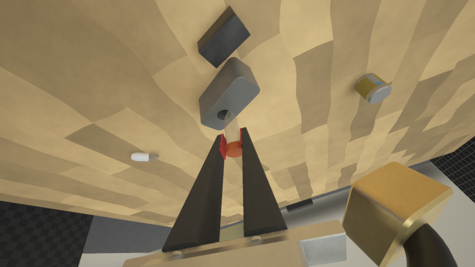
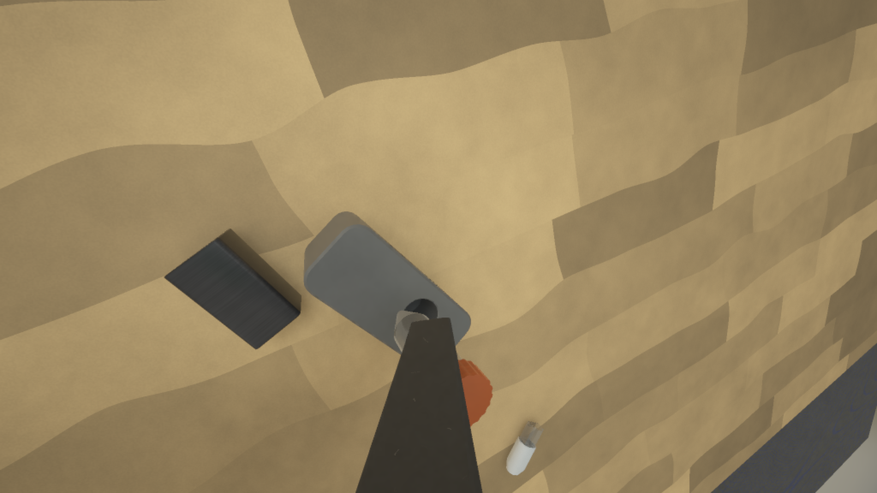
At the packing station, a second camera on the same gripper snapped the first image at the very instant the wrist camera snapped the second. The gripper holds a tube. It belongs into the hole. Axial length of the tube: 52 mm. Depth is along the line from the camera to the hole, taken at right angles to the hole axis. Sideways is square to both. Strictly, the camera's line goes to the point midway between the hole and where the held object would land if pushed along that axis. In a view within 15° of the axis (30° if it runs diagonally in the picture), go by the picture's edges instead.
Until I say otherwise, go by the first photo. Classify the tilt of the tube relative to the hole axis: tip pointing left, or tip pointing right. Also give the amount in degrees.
right, 4 degrees
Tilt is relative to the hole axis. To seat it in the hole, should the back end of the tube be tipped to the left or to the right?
right
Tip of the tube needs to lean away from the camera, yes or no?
Yes
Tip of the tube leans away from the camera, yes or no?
No
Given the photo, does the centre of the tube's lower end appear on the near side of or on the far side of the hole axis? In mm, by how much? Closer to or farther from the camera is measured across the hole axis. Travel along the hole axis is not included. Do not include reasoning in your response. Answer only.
near side, 10.5 mm
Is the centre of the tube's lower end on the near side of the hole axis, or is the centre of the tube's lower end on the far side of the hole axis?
near side
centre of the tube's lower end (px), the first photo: [229, 111]
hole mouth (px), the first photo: [224, 115]
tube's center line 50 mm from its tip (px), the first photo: [235, 150]
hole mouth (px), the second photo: [420, 316]
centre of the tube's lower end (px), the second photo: [401, 314]
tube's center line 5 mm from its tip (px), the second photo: [405, 320]
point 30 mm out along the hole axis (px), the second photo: [447, 351]
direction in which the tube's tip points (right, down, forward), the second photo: [-0.43, -0.28, 0.86]
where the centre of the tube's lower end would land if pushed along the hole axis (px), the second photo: [397, 307]
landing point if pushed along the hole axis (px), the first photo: [228, 107]
